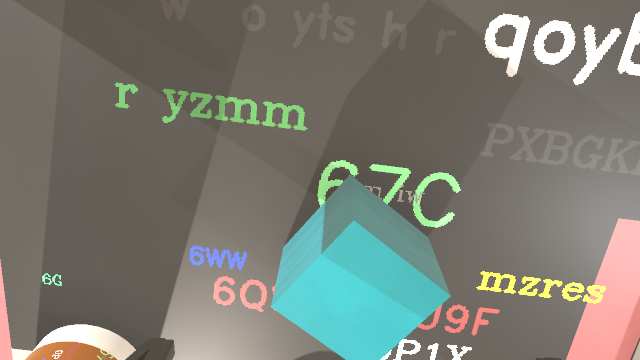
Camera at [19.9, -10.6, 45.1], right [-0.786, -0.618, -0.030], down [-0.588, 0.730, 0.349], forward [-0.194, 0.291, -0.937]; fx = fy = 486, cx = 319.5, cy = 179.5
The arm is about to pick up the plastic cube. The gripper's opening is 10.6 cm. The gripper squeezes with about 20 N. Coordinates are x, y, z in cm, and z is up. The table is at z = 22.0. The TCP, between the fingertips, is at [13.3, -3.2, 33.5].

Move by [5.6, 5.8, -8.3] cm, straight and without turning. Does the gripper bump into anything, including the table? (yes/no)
yes

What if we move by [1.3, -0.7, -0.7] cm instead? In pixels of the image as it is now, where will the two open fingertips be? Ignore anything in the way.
[157, 293] and [510, 311]

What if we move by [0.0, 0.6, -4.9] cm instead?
[205, 272] and [474, 285]

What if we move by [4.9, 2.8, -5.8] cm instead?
[81, 231] and [341, 244]
